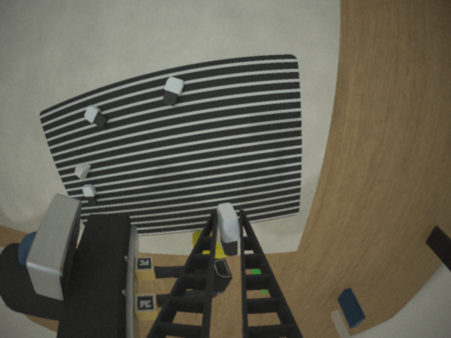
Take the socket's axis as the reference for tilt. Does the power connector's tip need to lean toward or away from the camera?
It needs to lean toward the camera.
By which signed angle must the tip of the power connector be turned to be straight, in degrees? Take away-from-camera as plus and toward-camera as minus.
-13°
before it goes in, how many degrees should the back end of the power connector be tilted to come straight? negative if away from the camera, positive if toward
-13°
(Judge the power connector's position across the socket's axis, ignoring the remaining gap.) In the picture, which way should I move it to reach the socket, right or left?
right
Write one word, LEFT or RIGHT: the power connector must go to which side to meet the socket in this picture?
RIGHT
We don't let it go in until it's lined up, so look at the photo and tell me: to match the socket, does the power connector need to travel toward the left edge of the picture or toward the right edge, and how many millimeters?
Toward the right edge, 2 mm
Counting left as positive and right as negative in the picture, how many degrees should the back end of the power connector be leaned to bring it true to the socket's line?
-18°
